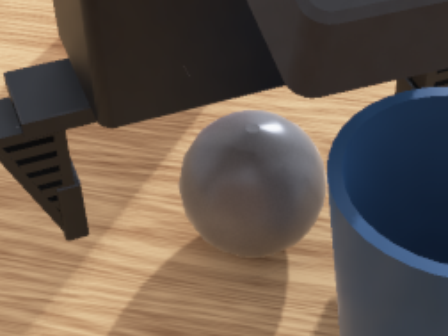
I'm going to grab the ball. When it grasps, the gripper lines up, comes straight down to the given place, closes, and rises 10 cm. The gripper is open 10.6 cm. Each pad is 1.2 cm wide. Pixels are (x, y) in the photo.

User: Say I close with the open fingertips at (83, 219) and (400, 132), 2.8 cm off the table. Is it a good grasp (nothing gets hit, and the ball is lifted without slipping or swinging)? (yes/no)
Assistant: yes
